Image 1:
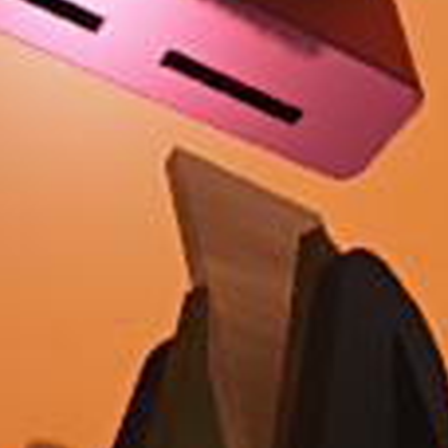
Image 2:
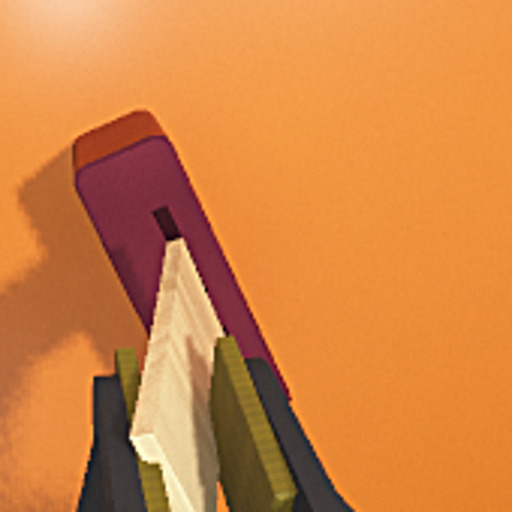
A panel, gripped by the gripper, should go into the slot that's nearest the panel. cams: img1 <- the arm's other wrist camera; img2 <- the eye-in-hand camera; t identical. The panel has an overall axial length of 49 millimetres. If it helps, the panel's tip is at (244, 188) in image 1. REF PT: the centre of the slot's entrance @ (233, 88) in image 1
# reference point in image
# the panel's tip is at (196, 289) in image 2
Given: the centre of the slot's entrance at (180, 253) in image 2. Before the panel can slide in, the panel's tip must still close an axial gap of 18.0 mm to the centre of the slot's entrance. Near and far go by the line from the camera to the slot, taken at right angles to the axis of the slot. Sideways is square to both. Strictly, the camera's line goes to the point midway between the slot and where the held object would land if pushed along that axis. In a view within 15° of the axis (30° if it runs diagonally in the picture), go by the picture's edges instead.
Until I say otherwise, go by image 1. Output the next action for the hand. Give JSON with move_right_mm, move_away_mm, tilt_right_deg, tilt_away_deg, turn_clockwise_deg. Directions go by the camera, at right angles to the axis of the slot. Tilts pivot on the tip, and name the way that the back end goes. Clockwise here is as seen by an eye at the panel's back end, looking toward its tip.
{"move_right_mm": -0.1, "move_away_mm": -0.1, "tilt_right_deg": -7, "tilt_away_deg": 10, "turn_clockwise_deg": -2}
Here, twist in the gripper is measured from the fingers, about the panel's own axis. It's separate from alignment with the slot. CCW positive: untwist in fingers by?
-21°
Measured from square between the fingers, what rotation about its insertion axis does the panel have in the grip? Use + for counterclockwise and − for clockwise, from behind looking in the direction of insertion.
21°
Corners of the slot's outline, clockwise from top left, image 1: (169, 47), (305, 111), (293, 126), (157, 63)
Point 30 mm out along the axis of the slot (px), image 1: (251, 267)
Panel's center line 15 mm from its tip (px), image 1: (270, 266)
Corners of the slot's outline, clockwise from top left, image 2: (152, 211), (166, 204), (208, 292), (194, 298)
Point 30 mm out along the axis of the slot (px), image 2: (210, 320)
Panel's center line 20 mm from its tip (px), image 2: (190, 356)
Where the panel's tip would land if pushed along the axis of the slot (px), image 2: (180, 252)
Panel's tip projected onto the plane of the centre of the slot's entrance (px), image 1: (234, 88)
